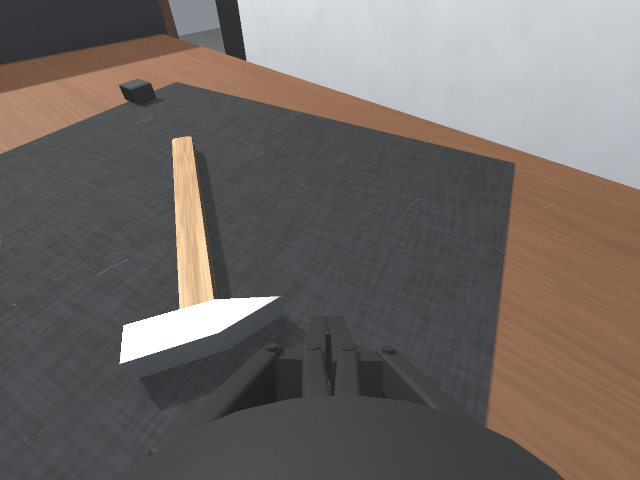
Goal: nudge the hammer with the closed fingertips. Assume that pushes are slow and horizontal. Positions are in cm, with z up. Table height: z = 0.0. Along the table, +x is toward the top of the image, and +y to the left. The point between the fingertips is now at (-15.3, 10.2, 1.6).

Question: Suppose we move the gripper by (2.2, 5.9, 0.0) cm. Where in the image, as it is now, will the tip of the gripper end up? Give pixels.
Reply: (220, 297)

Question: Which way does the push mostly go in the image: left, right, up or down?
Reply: left

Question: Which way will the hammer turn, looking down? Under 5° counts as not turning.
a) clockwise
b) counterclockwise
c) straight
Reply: b
